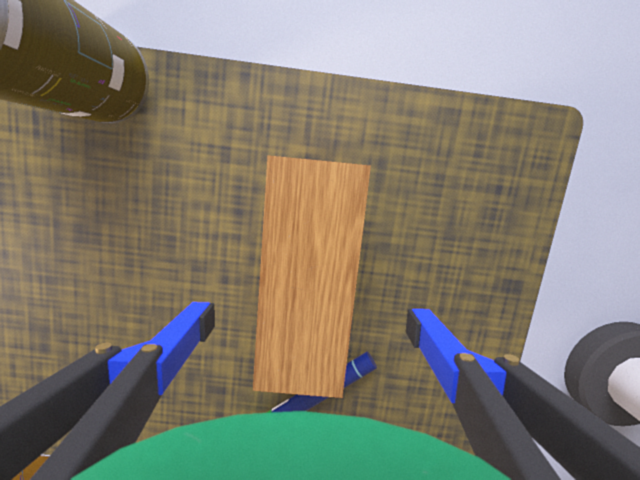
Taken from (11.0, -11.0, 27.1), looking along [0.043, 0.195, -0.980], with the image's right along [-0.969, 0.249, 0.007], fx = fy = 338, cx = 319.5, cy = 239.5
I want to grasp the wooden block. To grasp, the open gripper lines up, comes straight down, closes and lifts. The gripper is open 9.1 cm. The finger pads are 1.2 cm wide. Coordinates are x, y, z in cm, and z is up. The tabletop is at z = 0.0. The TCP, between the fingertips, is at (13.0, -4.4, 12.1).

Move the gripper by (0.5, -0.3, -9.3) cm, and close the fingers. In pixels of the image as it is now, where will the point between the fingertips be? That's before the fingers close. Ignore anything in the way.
(305, 262)

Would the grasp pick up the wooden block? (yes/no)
yes

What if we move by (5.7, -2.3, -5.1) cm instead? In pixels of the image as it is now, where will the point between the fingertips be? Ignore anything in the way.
(214, 271)

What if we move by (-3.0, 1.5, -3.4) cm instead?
(368, 303)

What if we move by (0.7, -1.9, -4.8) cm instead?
(294, 258)

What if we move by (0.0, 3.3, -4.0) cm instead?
(326, 339)

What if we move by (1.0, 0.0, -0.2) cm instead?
(290, 320)

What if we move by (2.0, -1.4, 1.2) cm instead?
(257, 311)

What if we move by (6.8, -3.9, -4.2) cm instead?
(183, 254)

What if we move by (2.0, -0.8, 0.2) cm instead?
(265, 314)
